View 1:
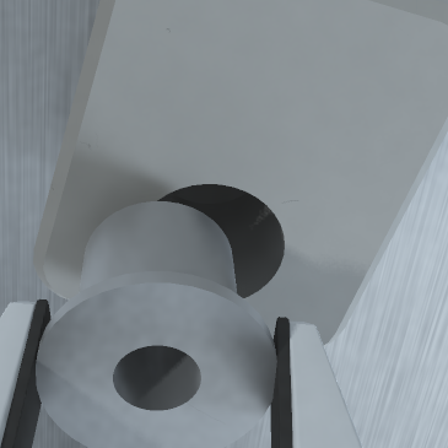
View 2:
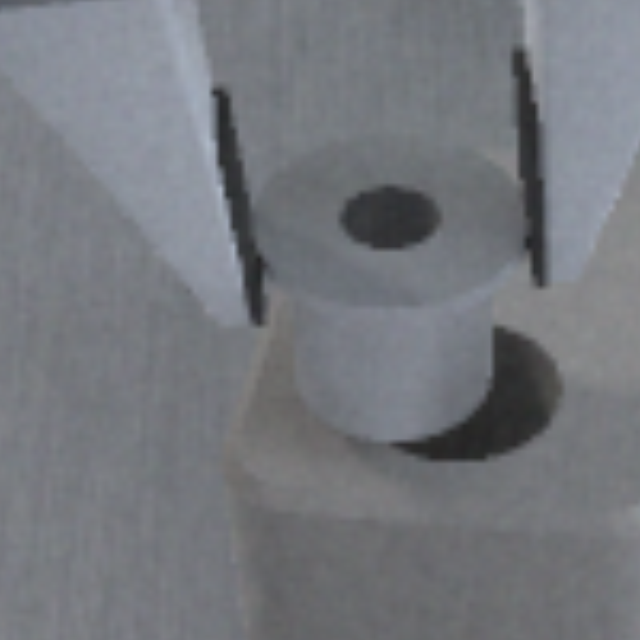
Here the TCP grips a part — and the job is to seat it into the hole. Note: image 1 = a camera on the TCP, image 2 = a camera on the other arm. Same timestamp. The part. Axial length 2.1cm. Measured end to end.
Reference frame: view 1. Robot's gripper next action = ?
Swing the part's rear end 3 degrees to the left, pivoting on its leading end. Shift the part 7.2 mm to the right. Then slide it straight in.
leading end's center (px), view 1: (158, 263)
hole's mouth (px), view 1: (209, 247)
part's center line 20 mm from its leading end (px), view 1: (157, 370)
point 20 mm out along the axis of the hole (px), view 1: (209, 348)
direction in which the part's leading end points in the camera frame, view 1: [-0.02, -0.44, 0.90]
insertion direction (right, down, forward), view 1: [0.03, -0.45, 0.89]
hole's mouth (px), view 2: (461, 389)
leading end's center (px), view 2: (393, 372)
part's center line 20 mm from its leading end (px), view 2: (390, 228)
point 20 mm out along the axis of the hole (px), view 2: (453, 250)
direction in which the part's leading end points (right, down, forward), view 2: [-0.01, 0.82, 0.57]
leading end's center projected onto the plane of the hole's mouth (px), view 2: (395, 398)
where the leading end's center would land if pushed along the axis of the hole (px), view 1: (159, 246)
